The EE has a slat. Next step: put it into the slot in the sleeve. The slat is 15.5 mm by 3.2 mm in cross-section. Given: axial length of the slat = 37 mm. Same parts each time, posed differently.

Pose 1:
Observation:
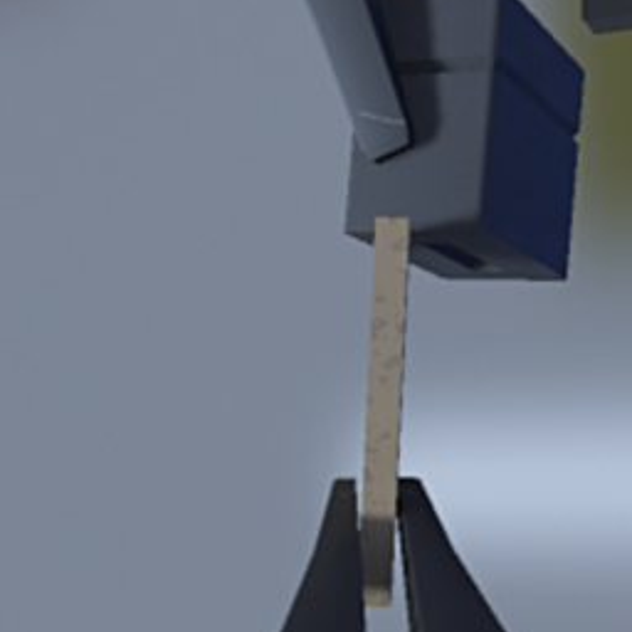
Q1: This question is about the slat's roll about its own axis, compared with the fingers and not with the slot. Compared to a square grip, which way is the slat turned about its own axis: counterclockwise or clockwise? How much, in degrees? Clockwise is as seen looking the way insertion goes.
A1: 4 deg counterclockwise

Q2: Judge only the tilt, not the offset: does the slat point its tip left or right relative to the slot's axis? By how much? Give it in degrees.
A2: 2 deg left

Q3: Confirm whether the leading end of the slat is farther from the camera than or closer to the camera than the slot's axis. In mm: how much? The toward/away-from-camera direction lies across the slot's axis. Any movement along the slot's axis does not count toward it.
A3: 12.9 mm closer

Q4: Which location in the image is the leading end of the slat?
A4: (393, 233)

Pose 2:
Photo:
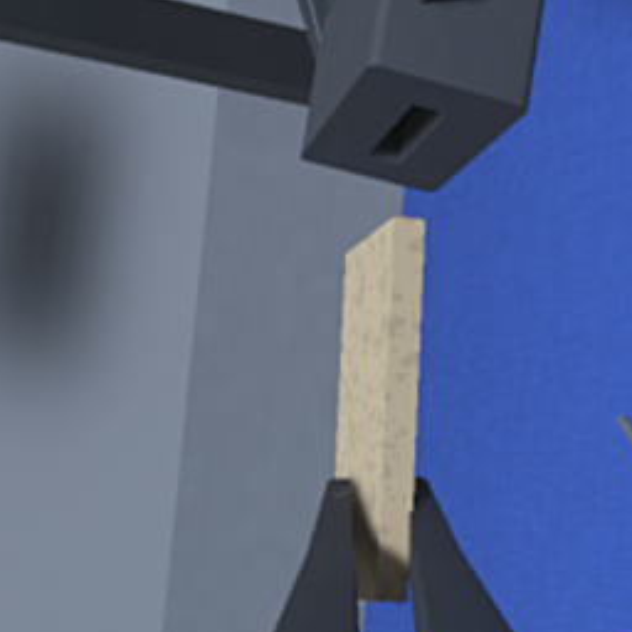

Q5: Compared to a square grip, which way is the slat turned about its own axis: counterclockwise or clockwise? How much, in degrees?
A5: 16 deg clockwise

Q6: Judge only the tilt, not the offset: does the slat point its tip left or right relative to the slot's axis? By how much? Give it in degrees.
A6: 7 deg left

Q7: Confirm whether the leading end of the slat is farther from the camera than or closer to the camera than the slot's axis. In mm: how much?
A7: 2.3 mm farther

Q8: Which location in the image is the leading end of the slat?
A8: (383, 236)

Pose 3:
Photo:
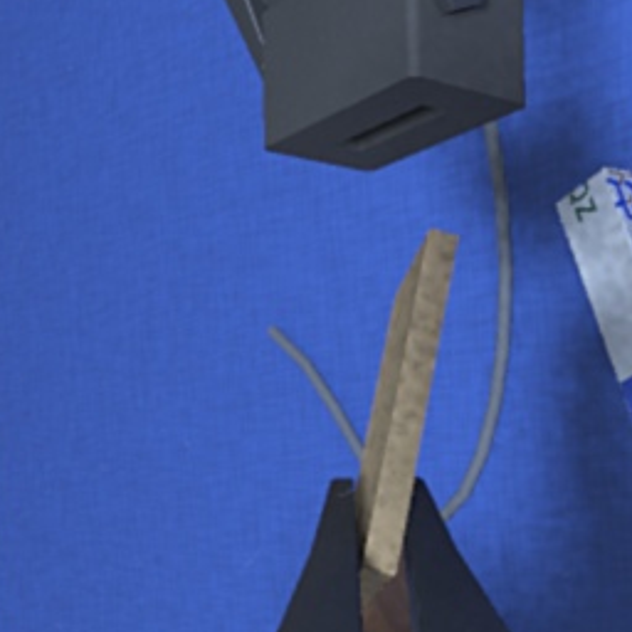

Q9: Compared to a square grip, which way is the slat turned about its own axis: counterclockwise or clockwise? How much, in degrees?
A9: 11 deg clockwise

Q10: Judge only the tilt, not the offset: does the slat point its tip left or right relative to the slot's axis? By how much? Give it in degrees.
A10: 11 deg right

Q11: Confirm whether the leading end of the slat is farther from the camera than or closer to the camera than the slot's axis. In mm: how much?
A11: 2.5 mm closer

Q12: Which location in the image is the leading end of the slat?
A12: (425, 266)

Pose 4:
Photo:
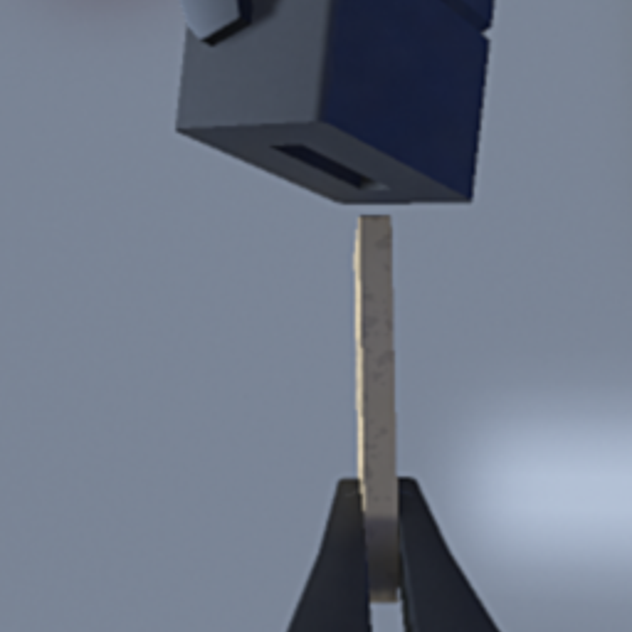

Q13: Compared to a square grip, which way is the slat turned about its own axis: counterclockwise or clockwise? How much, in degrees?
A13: 0 deg

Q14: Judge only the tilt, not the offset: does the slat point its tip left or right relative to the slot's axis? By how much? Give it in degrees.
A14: 7 deg left

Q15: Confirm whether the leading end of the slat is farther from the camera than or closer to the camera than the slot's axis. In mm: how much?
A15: 12.2 mm farther

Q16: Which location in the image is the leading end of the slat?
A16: (372, 235)

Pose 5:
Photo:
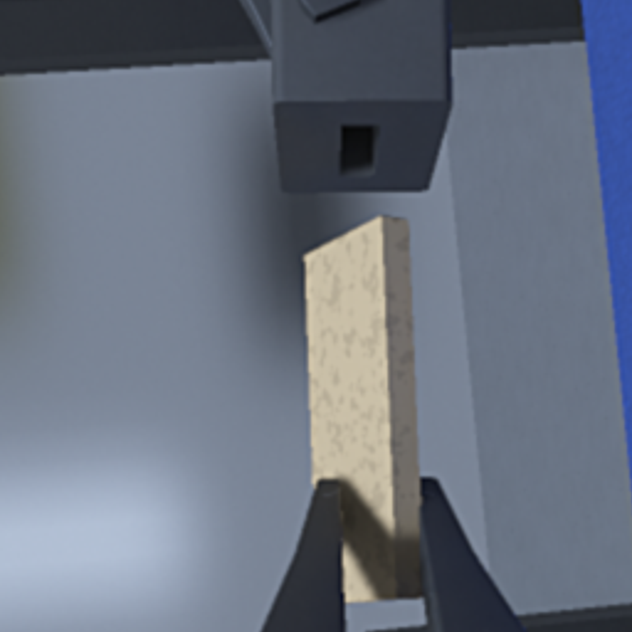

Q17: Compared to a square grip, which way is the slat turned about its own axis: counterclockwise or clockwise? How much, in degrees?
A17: 29 deg clockwise

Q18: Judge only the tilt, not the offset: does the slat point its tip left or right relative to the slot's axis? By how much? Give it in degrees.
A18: 1 deg left

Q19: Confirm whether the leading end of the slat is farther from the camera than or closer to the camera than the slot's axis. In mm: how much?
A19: 6.7 mm farther

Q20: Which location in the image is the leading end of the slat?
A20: (354, 237)

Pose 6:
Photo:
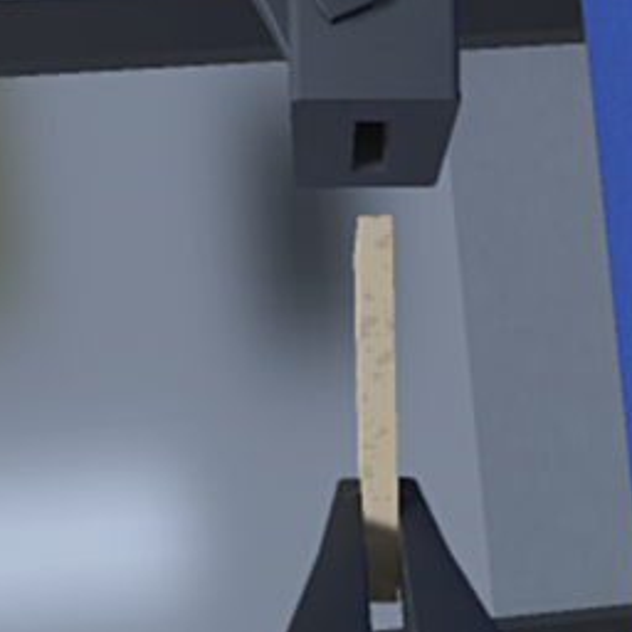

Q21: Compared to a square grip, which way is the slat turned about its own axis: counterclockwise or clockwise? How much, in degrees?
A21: 0 deg

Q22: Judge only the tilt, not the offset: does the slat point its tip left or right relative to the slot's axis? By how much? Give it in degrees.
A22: 0 deg

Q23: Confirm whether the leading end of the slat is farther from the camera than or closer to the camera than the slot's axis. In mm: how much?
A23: 0.0 mm

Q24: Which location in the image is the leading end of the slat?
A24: (372, 235)
